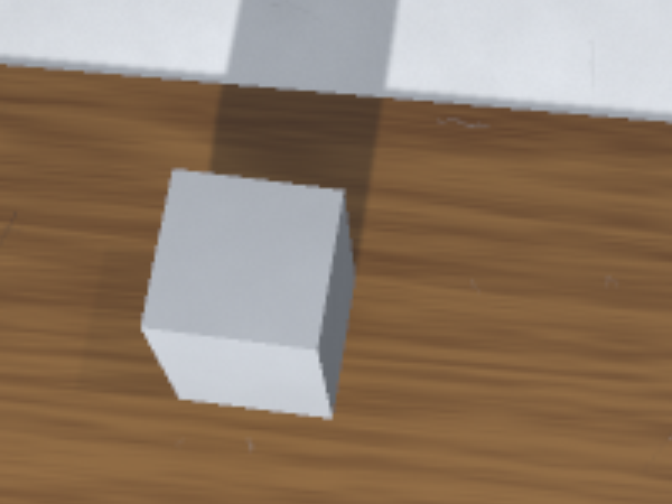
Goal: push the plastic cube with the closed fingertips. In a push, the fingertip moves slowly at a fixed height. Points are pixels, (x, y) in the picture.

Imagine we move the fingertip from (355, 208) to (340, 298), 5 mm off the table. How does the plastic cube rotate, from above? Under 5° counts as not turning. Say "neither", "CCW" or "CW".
CW
